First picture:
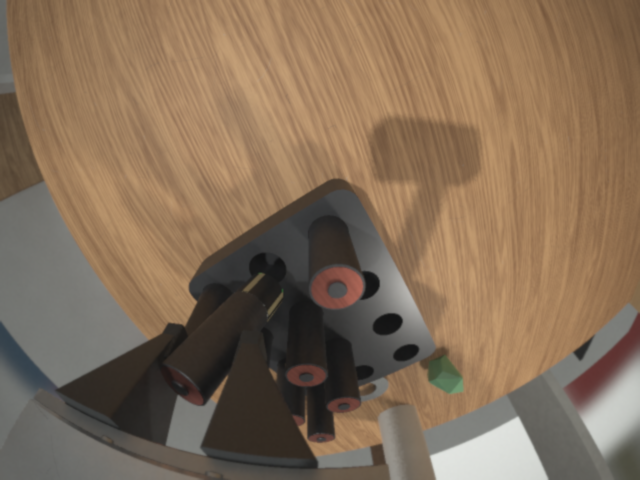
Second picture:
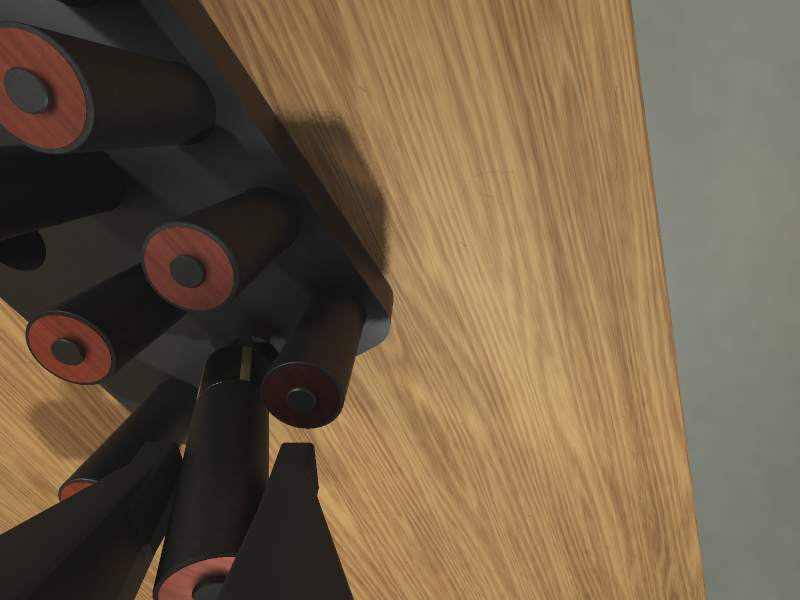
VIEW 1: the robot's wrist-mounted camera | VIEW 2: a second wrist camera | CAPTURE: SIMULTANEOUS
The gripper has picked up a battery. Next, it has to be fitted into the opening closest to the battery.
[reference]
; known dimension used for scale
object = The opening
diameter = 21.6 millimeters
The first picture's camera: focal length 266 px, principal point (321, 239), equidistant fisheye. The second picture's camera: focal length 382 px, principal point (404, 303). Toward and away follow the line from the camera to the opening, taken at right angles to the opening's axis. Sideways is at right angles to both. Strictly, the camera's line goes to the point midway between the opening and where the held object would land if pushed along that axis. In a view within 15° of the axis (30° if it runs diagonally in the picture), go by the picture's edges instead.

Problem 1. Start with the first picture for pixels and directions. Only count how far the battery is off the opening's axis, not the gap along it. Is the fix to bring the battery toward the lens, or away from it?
Toward the lens, 5 mm.
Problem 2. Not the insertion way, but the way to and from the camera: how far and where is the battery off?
5 mm too far from the camera
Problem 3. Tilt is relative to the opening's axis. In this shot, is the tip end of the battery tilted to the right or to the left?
It's tilted to the right.
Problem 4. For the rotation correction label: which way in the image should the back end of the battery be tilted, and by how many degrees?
Right, 19°
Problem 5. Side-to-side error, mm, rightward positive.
2 mm
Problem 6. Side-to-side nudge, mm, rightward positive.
-2 mm
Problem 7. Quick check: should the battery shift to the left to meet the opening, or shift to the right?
It should shift to the left.
